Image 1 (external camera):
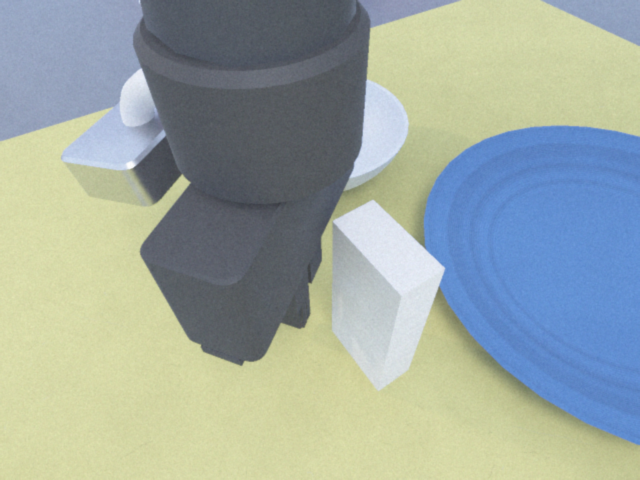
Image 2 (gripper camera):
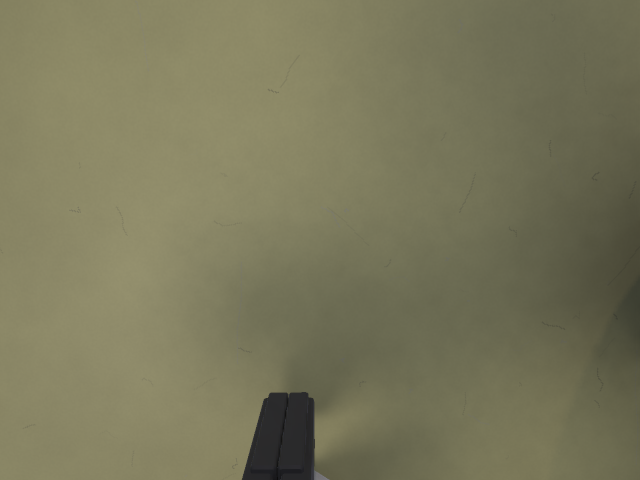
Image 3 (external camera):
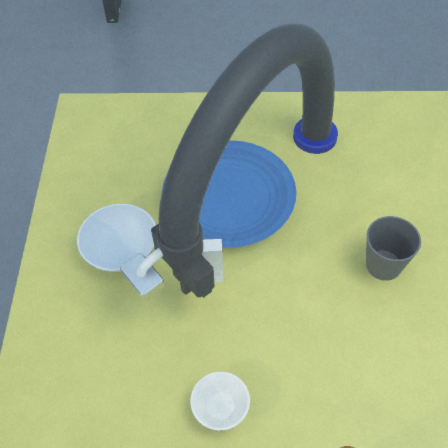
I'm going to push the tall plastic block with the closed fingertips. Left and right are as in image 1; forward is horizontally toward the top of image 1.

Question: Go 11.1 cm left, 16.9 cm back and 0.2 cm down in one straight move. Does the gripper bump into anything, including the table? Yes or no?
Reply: Yes
